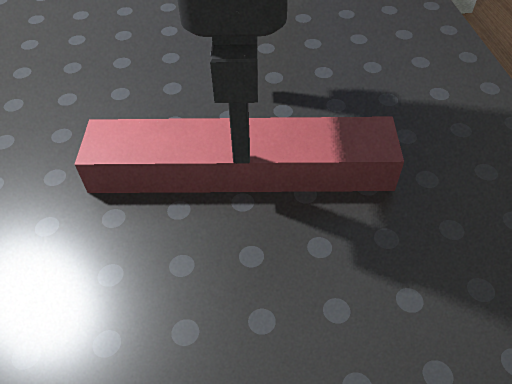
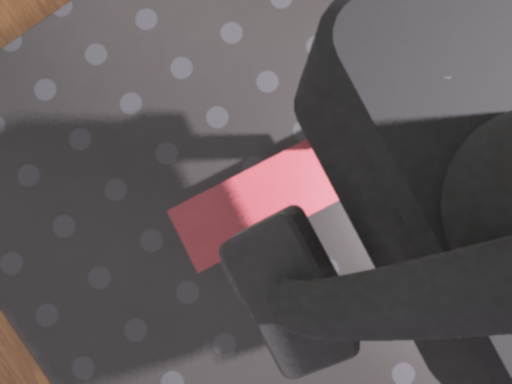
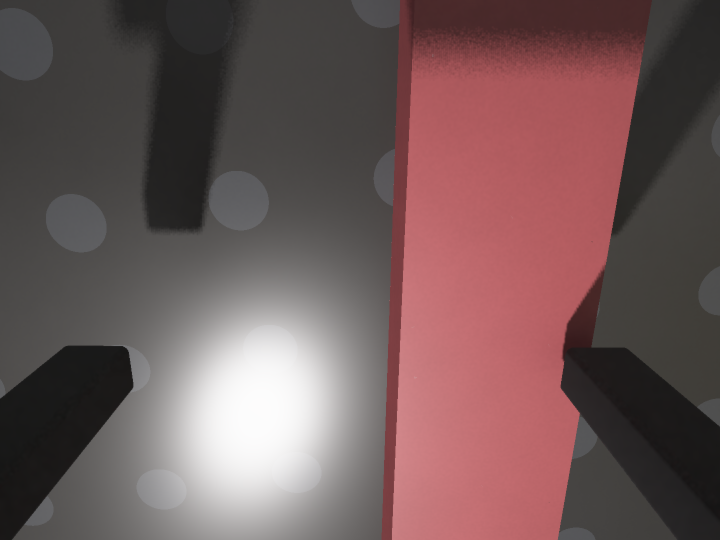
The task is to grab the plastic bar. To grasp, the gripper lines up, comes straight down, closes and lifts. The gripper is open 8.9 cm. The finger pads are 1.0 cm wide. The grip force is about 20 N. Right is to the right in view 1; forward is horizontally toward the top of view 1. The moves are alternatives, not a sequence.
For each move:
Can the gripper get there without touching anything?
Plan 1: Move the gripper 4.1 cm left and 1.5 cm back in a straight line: Yes.
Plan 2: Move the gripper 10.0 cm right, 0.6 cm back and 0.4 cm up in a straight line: Yes.
